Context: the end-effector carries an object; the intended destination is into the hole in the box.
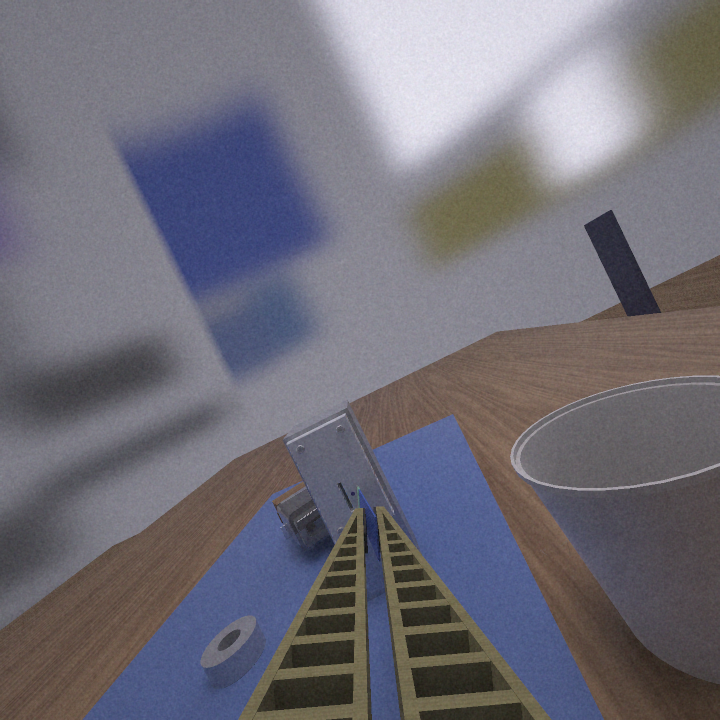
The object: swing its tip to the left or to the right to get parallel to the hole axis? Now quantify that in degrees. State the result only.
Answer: Right, 6°

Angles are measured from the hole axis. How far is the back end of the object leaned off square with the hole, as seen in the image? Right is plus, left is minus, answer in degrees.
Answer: 6°

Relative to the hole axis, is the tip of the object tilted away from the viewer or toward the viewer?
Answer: Away

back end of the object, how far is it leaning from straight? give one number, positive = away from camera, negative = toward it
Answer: -8°

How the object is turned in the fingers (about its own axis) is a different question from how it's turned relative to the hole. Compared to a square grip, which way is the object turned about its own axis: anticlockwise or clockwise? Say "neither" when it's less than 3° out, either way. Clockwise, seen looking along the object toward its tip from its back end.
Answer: neither

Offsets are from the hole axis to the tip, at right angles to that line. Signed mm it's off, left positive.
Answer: -6.1 mm

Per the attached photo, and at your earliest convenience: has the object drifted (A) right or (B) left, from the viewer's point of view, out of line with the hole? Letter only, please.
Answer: A

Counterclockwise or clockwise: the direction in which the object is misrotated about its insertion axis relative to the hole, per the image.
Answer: clockwise

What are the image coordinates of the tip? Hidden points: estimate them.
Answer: (358, 500)

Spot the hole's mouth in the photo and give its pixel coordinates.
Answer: (345, 497)

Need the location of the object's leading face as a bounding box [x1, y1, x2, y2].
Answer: [355, 485, 360, 515]

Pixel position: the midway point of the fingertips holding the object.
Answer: (369, 516)

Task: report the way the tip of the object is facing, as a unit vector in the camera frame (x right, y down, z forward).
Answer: [-0.13, 0.14, 0.98]

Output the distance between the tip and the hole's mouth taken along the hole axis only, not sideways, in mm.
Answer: 1.4 mm
